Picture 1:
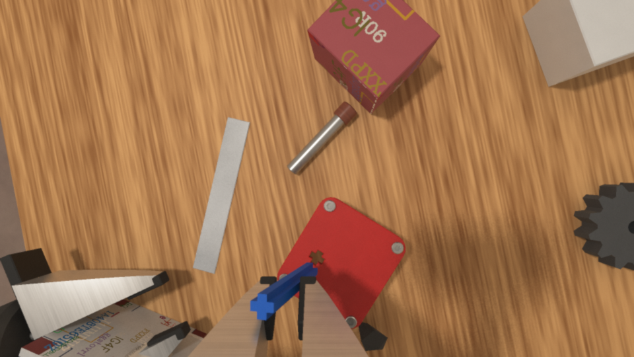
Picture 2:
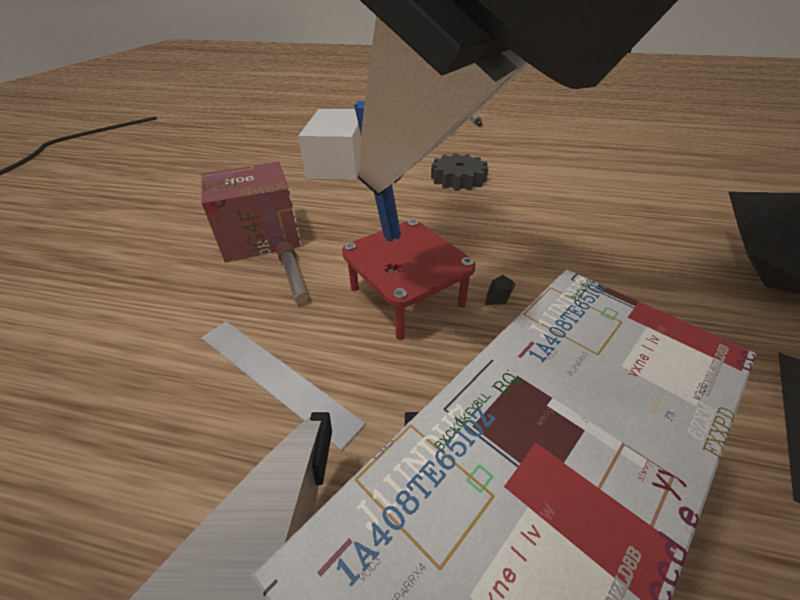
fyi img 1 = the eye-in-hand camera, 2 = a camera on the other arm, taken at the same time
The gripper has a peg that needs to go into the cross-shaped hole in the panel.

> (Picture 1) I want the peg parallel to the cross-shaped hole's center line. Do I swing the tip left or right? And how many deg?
Left, 8°
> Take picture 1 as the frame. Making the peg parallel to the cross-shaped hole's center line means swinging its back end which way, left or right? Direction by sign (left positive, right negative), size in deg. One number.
-8
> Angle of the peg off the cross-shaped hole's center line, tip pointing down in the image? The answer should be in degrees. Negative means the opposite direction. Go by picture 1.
5
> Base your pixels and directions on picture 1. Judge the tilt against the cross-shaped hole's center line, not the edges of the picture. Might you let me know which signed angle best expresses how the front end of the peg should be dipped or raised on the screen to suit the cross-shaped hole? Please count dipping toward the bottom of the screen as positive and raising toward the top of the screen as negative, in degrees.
-5°
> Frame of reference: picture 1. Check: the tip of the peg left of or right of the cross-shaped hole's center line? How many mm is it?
Left, 1.7 mm
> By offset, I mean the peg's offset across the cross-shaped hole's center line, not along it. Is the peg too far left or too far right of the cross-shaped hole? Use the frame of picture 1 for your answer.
left
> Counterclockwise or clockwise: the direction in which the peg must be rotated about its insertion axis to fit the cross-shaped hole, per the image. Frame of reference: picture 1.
clockwise
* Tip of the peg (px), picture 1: [309, 270]
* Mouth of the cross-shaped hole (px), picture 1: [316, 258]
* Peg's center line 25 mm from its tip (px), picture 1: [295, 281]
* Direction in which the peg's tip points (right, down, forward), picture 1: [0.23, 0.08, 0.97]
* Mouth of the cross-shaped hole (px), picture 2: [392, 268]
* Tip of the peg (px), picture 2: [392, 236]
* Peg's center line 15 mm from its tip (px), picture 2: [387, 210]
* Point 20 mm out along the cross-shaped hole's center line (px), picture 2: [391, 235]
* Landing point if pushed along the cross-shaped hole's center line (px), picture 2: [393, 270]
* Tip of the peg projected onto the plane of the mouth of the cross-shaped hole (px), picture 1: [313, 260]
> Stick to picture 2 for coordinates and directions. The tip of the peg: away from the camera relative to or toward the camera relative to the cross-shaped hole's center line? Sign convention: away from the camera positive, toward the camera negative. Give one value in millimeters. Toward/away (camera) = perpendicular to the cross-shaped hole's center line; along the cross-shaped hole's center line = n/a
-2.1
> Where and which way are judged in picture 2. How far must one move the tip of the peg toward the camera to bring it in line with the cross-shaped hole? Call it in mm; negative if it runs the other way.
-2.1
